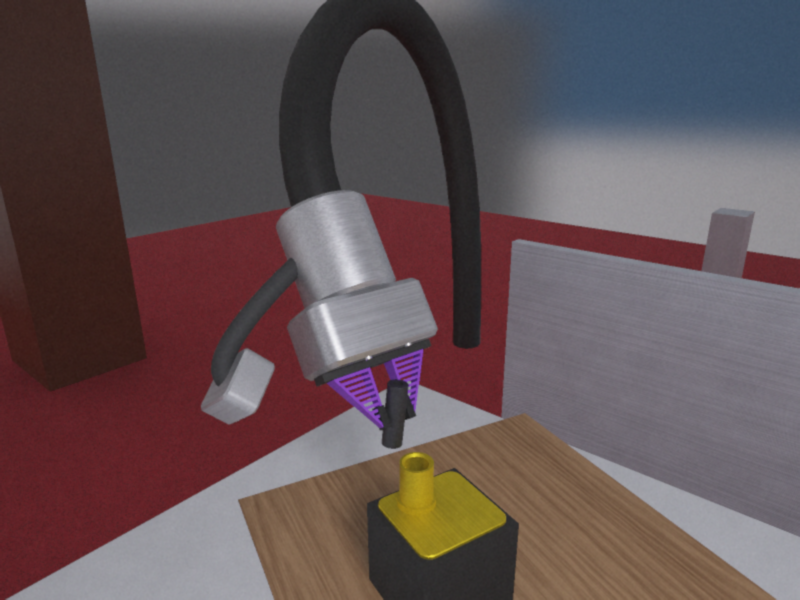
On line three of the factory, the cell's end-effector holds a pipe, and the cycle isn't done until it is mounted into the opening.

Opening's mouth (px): (416, 462)
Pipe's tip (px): (391, 443)
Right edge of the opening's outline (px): (428, 462)
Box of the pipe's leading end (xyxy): [381, 437, 402, 448]
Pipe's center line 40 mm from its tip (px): (397, 392)
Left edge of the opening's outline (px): (404, 462)
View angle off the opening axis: 54.4°
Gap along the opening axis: 1.1 mm
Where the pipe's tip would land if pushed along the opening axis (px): (391, 444)
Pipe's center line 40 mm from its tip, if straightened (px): (391, 393)
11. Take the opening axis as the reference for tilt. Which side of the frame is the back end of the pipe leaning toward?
Right
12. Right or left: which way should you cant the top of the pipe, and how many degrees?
Left, 5.9 degrees
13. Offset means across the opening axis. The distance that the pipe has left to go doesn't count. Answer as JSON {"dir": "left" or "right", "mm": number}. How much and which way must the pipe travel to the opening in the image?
{"dir": "right", "mm": 17.2}
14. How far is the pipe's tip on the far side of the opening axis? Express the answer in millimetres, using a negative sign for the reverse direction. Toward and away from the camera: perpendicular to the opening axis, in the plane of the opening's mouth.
20.8
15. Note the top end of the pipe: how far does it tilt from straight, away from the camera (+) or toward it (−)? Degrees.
4.0°
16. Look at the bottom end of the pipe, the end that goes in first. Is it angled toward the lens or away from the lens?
toward
